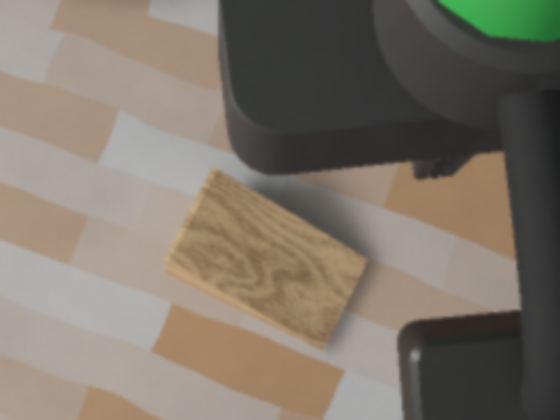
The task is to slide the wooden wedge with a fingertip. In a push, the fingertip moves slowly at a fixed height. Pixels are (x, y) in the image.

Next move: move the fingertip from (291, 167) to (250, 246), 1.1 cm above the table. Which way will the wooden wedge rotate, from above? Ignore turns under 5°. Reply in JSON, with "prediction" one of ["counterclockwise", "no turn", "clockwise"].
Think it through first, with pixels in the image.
In the image, it goes mostly down.
The center of mass is at (246, 251).
The push's line passes through the center of mass.
Pushing down, through the center of mass, slides it with almost no turn.
Answer: {"prediction": "no turn"}
